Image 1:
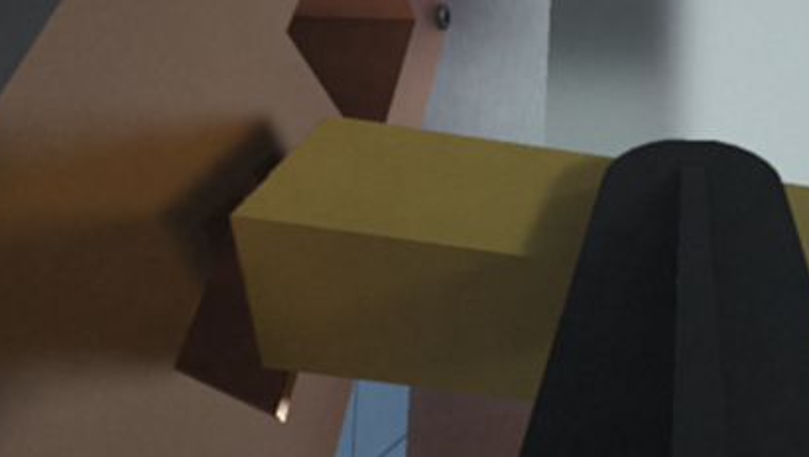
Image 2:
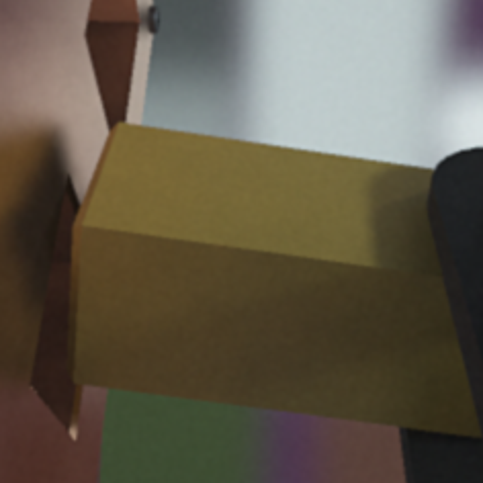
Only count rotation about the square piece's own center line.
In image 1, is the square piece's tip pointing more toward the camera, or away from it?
Away

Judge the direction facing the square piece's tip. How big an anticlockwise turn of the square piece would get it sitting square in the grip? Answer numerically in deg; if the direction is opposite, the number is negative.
0
